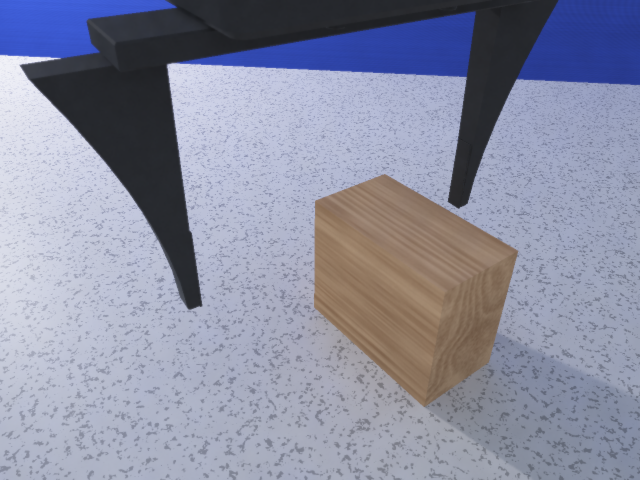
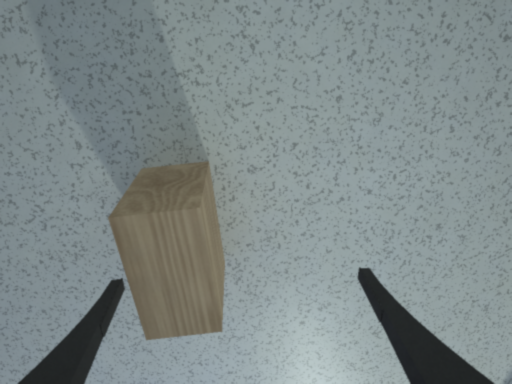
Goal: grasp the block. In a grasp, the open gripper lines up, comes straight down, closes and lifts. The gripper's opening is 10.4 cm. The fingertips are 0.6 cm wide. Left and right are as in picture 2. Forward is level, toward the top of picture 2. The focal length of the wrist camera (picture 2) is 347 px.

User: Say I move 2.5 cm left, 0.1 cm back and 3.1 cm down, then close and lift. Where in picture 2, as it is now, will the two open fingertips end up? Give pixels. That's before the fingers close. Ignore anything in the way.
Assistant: [92, 246] and [293, 238]

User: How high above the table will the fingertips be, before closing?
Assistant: 2.8 cm

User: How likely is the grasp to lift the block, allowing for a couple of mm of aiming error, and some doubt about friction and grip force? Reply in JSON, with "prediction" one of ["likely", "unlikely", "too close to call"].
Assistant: {"prediction": "likely"}
